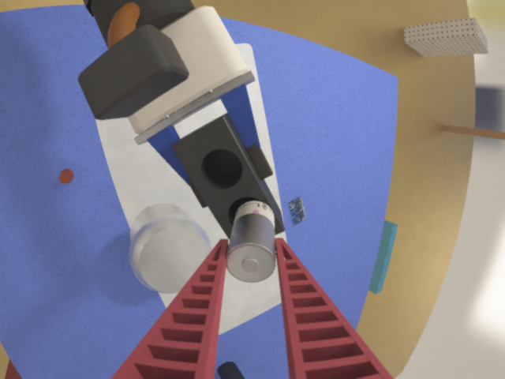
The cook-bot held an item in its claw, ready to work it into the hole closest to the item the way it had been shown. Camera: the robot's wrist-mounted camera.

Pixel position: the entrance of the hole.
(247, 215)

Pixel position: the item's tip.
(254, 218)

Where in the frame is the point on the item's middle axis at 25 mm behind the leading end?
(252, 238)

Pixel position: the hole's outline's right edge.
(267, 215)

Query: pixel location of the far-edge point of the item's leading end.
(254, 234)

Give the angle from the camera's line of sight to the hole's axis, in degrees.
27

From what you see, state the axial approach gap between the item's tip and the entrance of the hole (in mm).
1.3

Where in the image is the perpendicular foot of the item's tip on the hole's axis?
(247, 216)

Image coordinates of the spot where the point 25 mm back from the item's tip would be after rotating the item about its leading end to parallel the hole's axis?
(255, 237)

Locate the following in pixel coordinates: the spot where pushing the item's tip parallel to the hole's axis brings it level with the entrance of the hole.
(254, 217)

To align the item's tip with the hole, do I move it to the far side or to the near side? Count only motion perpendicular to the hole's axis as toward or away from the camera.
near side

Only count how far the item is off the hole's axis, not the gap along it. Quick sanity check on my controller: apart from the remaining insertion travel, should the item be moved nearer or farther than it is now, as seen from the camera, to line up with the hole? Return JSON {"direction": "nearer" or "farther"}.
{"direction": "nearer"}

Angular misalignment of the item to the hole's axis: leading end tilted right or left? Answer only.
right

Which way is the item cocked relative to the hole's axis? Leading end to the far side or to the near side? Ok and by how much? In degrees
1° to the near side

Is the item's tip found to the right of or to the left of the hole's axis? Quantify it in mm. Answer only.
4.8 mm right

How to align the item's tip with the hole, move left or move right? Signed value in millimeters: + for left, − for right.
4.8

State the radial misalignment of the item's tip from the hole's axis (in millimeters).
5.0

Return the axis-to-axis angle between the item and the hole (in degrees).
3
